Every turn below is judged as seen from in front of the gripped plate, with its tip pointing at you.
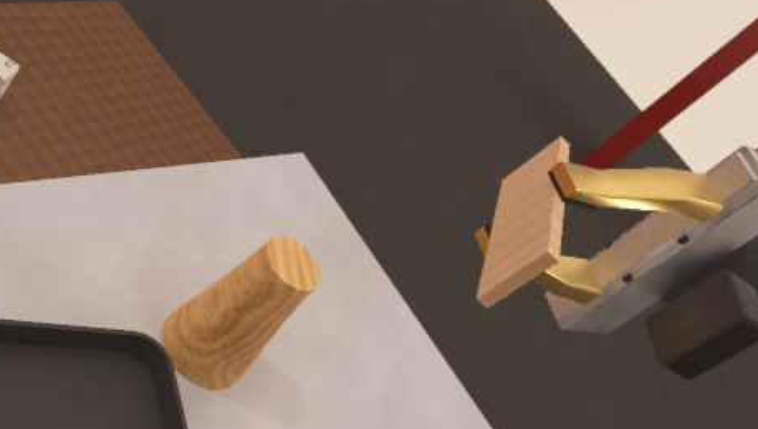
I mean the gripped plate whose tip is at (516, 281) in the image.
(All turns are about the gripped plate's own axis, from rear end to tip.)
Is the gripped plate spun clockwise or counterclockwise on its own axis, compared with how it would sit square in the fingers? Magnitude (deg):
4° clockwise

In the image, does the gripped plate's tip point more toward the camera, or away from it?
Toward
